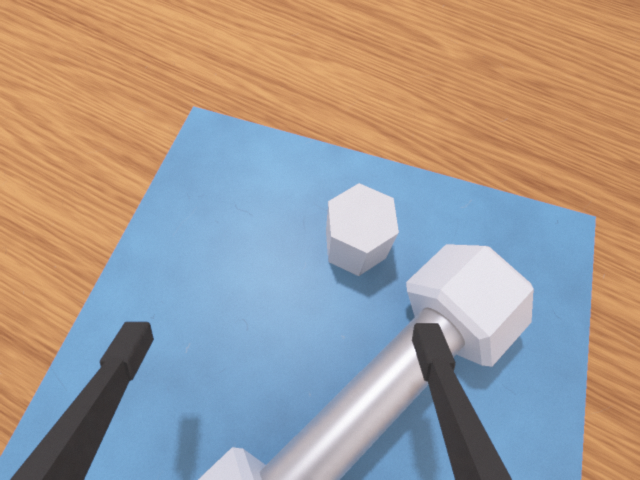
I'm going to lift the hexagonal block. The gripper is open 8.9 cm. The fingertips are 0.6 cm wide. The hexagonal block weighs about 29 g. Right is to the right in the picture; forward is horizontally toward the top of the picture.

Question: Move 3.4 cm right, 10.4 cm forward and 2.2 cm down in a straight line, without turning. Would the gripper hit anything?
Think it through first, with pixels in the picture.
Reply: Path of the gripper's tip: (283, 331) to (361, 125)
Height above the table: 7.1 cm to 4.9 cm
Nothing is in the way.
Answer: No.
